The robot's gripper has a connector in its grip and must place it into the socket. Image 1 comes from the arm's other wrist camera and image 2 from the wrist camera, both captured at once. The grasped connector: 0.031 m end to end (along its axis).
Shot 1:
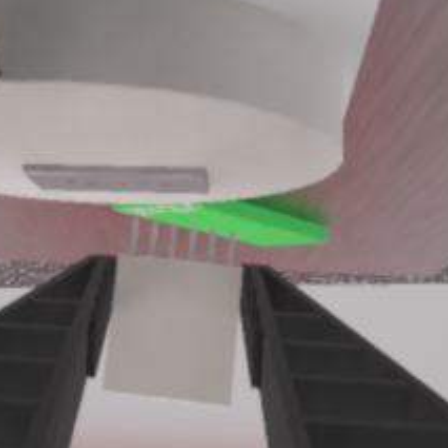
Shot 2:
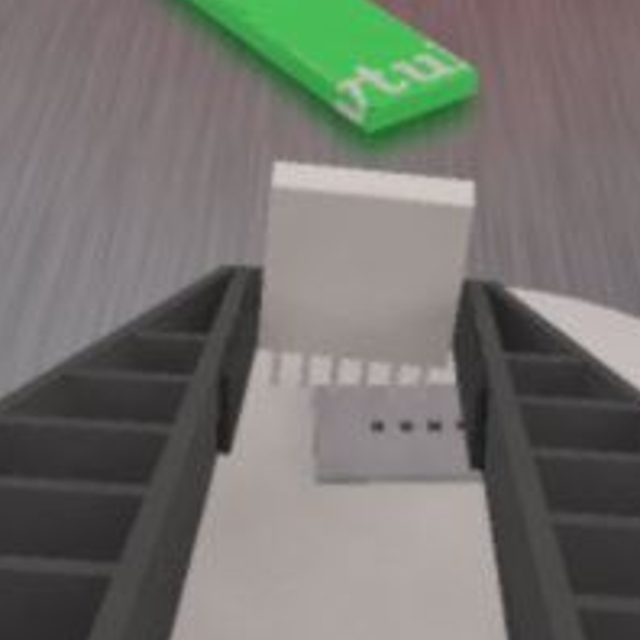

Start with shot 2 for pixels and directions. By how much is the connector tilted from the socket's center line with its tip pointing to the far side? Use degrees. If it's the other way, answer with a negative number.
1
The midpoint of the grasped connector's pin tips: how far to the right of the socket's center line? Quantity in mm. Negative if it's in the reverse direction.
-12.5
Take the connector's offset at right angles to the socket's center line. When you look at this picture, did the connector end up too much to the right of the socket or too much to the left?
left
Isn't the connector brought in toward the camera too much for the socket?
Yes
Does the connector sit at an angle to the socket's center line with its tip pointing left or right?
Left
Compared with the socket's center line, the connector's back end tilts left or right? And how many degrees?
4° right
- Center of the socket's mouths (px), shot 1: x=118, y=184
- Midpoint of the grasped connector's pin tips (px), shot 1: x=184, y=224
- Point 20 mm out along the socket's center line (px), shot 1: x=112, y=292
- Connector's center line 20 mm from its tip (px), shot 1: x=172, y=337
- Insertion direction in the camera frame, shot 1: [0.05, -0.96, 0.26]
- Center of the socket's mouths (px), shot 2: x=449, y=424
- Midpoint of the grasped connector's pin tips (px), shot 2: x=347, y=391
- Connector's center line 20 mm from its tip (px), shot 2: x=363, y=259
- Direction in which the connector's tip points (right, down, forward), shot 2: [-0.07, 0.86, 0.51]
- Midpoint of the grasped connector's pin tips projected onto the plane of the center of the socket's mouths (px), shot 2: x=346, y=438
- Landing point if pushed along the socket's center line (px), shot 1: x=185, y=183
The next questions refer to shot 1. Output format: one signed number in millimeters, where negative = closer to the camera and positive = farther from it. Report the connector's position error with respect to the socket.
-3.7
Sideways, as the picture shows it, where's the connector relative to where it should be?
Too far right
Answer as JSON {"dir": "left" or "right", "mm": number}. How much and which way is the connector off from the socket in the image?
{"dir": "right", "mm": 12.5}
